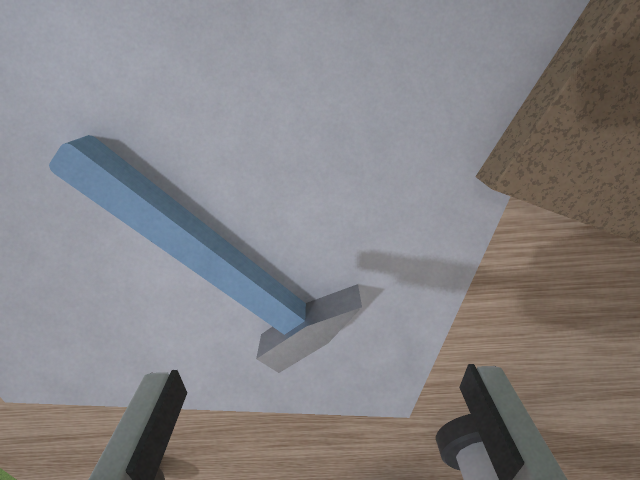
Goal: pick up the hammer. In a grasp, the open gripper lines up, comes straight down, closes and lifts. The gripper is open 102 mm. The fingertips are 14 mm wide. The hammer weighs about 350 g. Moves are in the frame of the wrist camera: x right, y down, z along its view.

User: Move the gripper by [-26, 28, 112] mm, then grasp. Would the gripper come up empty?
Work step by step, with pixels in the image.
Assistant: Open fingertips: [217, 346] and [355, 344]
Their height above the table: 21 mm
Way in: clear.
The fingers overlap it by 3 mm from their tips.
Width at the pads: 50 mm
Once gripped, the pads press on it head-on.
Weight: about 350 g
Center of mass: [293, 324], 12 mm horizontally from the middle of where it's gripped
The pads can hold that.
Answer: No.
